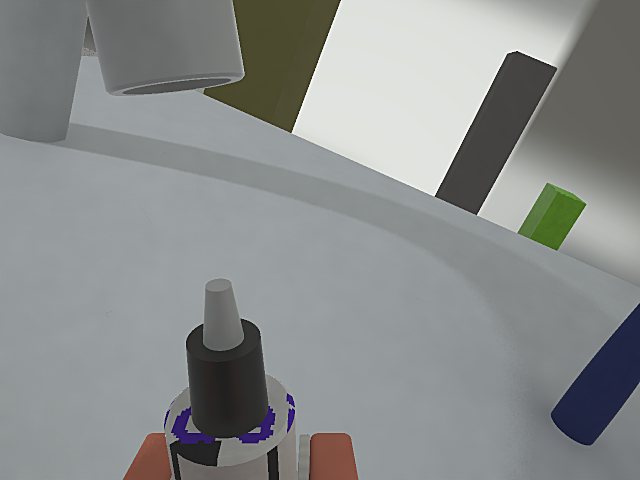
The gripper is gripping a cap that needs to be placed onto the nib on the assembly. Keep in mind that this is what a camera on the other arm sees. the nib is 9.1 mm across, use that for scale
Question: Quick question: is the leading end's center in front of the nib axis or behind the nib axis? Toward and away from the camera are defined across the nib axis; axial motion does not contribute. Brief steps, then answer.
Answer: Leading end at [178, 86], nib at [218, 284]
Gap along the axis ≈ 19.9 mm
Pushed straight on, it lands at [199, 268]
Its miss has a component of 18.8 px away from the viewer
Scale that way ≈ 4.3 px/mm
Offset = 18.8 / 4.3 = 4.4 mm
So: behind
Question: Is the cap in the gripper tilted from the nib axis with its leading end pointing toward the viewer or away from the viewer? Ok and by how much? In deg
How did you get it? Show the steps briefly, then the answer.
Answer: If it were straight, the cap would be seen about 83° from end-on
It's seen about 95° from end-on
Its back end leans 95 - 83 = 12° away from the viewer, so its leading end points toward the viewer
So: toward, 12°
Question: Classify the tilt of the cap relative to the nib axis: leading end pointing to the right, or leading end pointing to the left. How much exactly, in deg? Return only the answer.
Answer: right, 5°
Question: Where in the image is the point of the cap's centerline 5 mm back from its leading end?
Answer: [167, 32]
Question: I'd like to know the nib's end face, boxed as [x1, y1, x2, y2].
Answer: [205, 278, 231, 291]
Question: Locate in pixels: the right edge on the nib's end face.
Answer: [231, 283]
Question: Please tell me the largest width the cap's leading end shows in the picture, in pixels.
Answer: 139 px
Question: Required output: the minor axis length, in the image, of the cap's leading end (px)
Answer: 12 px
